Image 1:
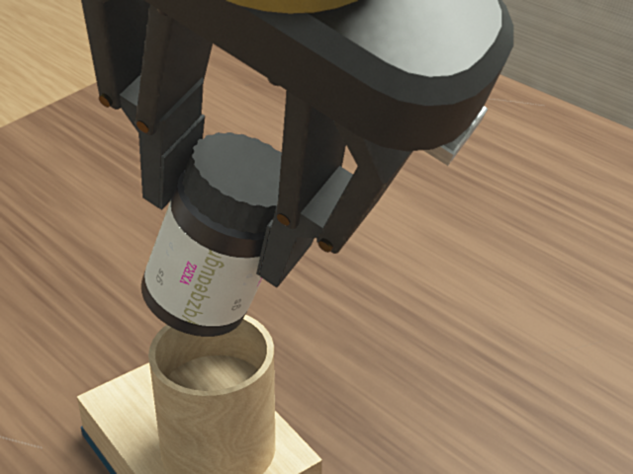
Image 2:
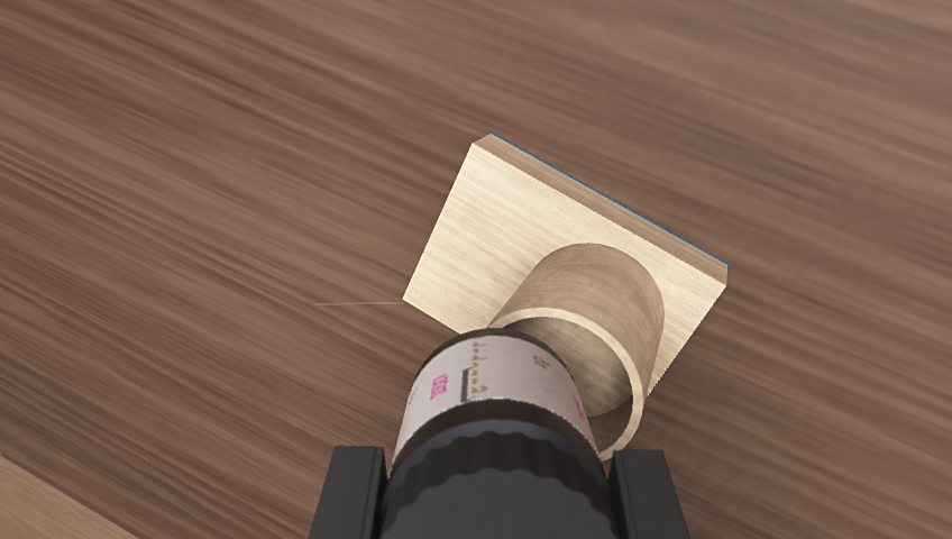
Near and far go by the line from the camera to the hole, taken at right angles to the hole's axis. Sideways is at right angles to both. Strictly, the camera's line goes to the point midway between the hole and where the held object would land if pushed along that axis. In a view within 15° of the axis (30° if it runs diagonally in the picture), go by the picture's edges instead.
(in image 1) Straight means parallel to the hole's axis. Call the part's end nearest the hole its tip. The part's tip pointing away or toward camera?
away
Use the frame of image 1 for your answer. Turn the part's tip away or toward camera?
toward
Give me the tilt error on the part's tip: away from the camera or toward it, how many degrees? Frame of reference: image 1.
Away from the camera, 5°
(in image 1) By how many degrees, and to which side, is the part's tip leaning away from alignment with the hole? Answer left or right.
20 degrees, left
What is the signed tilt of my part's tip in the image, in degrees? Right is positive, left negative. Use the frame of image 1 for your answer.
-20°
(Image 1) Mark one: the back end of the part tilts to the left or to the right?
right
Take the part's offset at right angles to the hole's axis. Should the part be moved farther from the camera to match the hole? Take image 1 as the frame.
No
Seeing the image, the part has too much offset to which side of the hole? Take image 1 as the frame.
The left
